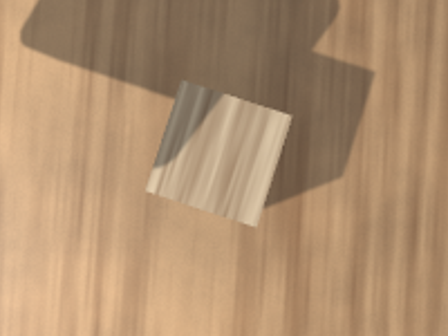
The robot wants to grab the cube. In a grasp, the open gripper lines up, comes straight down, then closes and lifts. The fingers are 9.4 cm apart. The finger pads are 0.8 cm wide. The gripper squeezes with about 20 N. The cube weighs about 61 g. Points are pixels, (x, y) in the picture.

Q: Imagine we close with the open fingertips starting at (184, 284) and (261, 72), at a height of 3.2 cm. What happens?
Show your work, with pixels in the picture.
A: Way in: clear.
The fingers overlap it by 1.5 cm from their tips.
Width at the pads: 4.6 cm
Once gripped, the pads press on it head-on.
Weight: about 61 g
Center of mass: (215, 152), 0.6 cm horizontally from the middle of where it's gripped
The pads can hold that.
Answer: It's held firmly, and lifts cleanly.
